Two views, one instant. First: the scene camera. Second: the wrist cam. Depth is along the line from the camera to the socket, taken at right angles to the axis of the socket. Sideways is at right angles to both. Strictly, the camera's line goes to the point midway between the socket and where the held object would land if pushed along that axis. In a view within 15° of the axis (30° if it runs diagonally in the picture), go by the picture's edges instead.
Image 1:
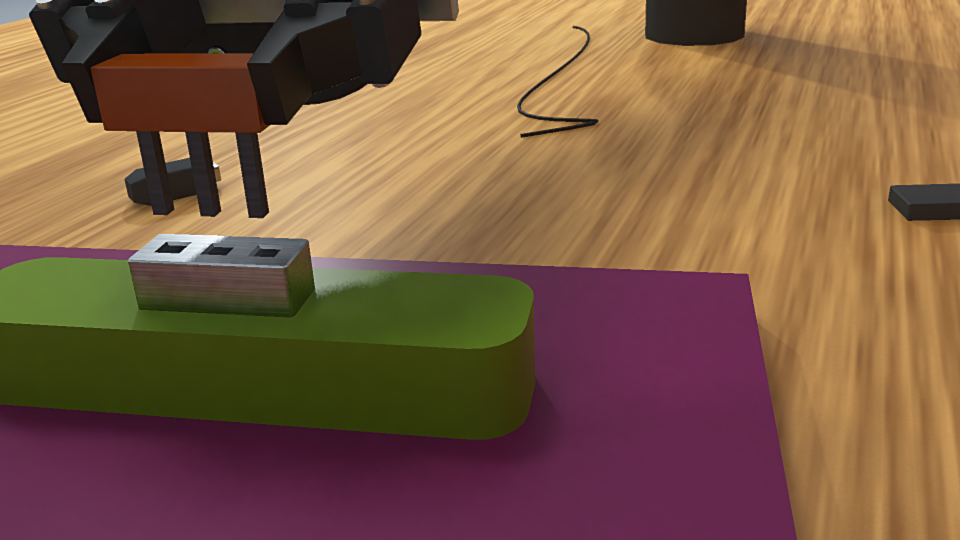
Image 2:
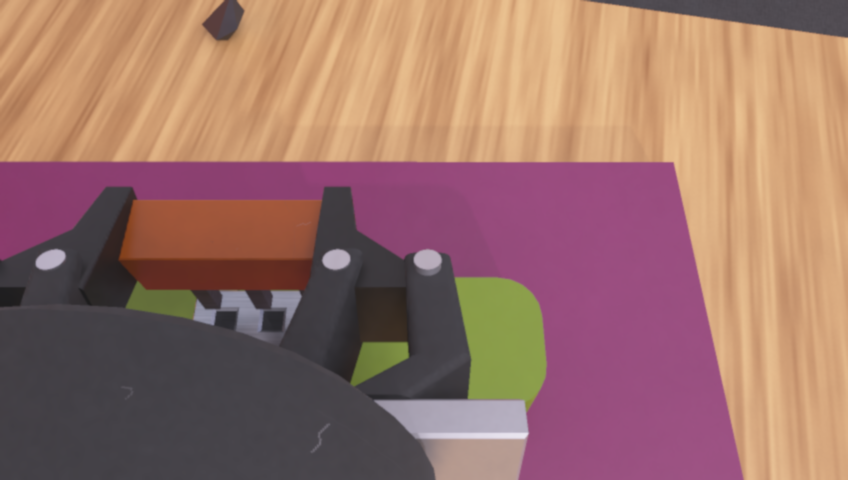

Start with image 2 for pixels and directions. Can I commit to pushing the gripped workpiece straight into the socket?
Yes. It's lined up and straight, so push it straight in.
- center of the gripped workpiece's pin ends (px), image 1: (211, 213)
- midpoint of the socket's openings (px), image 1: (219, 249)
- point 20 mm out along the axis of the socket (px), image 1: (204, 169)
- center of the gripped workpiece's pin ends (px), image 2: (264, 302)
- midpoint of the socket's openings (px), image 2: (272, 319)
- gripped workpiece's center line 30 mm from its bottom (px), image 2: (231, 243)
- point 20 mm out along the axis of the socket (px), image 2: (253, 286)
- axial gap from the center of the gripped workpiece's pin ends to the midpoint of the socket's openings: 0.9 cm
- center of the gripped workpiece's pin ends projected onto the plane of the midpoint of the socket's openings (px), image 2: (272, 317)
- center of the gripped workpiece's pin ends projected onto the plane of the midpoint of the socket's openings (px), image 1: (217, 250)
